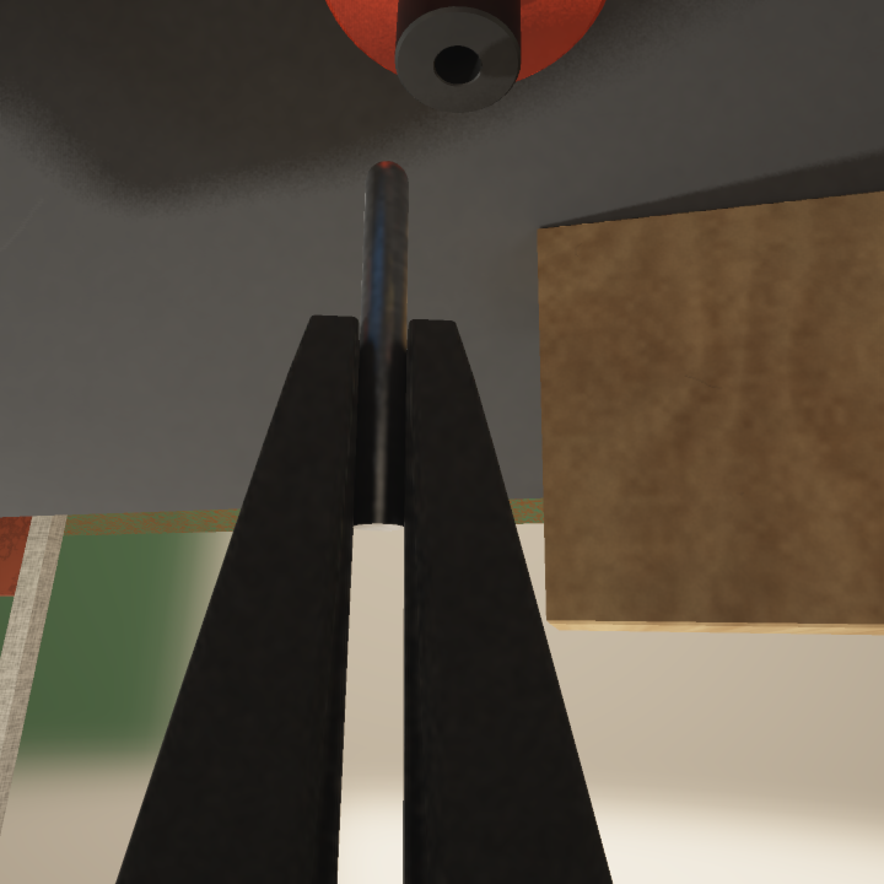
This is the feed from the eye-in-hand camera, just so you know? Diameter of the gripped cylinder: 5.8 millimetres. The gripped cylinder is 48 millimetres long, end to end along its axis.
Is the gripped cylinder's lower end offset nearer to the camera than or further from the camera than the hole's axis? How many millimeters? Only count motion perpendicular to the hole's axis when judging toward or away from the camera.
further, 6.7 mm

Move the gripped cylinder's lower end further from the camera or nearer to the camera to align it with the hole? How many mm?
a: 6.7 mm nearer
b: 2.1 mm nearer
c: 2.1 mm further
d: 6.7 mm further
a

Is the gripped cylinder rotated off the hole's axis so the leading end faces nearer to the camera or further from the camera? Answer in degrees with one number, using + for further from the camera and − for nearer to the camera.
-2.3

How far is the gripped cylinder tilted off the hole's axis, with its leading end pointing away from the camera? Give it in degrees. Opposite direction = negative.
-2.3

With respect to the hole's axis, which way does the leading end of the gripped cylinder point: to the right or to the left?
left
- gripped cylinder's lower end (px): [387, 166]
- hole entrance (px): [457, 66]
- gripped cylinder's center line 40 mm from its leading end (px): [380, 455]
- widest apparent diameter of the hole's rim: 46 px
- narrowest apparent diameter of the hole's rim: 38 px
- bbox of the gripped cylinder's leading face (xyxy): [377, 159, 397, 172]
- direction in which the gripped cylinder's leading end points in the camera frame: [0.00, -0.96, 0.28]
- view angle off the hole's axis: 42.8 degrees
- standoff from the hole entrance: 10.9 mm
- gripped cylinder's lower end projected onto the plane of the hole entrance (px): [391, 101]
